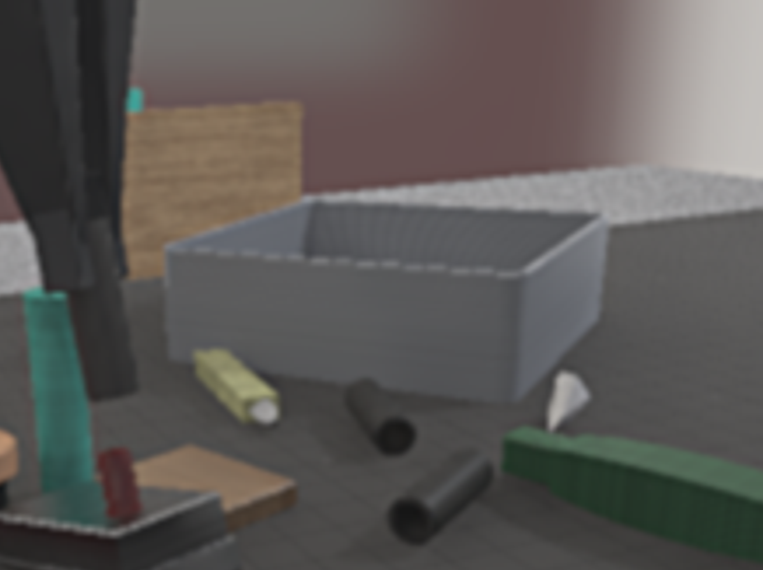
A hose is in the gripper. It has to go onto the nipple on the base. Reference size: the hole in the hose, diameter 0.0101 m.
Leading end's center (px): (113, 395)
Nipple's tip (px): (113, 451)
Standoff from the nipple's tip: 11.8 mm
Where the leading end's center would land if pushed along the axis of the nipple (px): (122, 439)
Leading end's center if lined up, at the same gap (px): (104, 404)

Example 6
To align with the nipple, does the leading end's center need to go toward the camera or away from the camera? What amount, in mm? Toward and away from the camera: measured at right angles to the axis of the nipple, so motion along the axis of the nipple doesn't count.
Can't tell exactly from this view: somewhere between 26.0 mm toward and 6.0 mm toward. A closer look or another angle would help.

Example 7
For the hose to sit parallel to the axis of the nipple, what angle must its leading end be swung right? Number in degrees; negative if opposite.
0

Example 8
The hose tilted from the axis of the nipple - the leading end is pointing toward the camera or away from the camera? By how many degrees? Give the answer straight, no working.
Away, 1°

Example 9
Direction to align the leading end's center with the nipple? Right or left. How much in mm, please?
Left, 2.8 mm
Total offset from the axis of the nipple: 13.6 mm
